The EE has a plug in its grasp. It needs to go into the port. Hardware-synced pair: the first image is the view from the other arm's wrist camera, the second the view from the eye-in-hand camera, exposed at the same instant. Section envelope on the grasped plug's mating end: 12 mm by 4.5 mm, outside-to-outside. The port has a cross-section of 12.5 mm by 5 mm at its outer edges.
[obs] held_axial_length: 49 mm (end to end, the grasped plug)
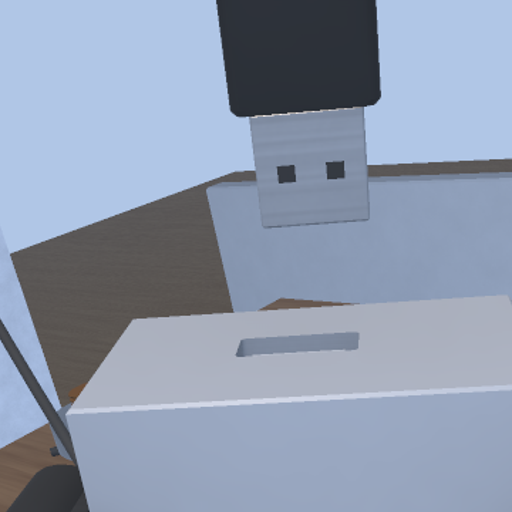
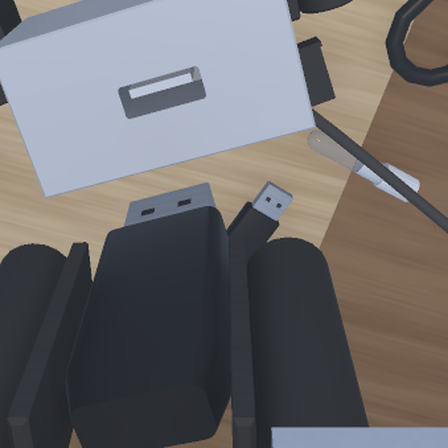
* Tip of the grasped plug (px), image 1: (316, 220)
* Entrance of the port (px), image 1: (298, 344)
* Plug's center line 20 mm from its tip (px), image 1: (299, 24)
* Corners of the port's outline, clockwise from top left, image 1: (241, 338), (359, 331), (358, 349), (234, 357)
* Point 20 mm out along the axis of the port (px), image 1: (276, 142)
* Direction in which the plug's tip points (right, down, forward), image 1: [0.09, 0.88, 0.46]
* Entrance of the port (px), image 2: (161, 93)
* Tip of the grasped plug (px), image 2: (172, 205)
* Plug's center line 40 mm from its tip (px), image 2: (151, 363)
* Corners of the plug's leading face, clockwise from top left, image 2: (129, 201), (208, 181), (216, 208), (138, 228)
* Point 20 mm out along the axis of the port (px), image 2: (151, 136)
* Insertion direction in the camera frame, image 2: [0.09, -0.43, 0.90]
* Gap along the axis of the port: 9.2 mm
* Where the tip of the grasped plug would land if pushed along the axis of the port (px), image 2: (176, 181)
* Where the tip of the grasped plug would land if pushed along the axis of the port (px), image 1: (323, 298)
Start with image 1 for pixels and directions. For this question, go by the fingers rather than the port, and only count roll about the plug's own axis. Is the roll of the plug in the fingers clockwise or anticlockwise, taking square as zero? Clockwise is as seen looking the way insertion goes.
Anticlockwise
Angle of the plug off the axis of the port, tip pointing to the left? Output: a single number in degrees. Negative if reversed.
0
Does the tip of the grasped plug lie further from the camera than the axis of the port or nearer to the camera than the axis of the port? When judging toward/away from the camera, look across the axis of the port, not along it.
Further
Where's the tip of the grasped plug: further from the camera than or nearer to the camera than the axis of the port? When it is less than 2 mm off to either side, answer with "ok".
Further
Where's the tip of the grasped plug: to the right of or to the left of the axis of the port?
Right
